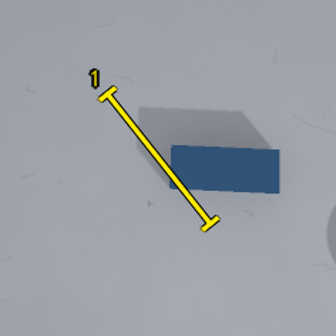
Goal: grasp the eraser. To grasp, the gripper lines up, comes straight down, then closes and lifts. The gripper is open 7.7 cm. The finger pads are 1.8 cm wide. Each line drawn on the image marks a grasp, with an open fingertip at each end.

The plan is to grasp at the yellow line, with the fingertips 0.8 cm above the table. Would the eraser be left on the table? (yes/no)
yes
